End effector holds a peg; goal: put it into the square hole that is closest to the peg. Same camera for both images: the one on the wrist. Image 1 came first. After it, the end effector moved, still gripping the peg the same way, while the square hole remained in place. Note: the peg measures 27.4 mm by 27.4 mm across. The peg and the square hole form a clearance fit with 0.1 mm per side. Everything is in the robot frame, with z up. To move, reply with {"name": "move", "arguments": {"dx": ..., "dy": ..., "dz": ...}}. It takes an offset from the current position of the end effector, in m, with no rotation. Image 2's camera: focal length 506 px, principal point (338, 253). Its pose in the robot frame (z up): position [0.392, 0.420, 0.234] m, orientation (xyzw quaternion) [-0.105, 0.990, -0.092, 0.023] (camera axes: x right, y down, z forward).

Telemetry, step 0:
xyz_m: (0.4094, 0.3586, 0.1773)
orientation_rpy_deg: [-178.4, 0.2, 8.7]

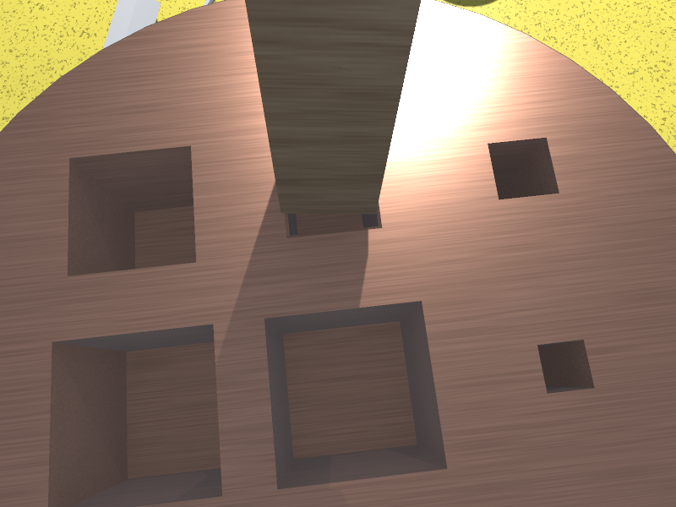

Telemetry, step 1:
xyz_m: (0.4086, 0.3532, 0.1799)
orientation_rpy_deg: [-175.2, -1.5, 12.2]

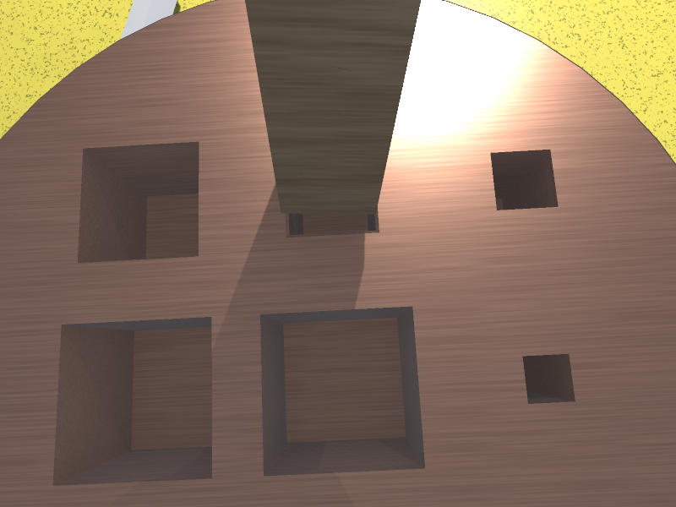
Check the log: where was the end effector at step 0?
(0.4094, 0.3586, 0.1773)
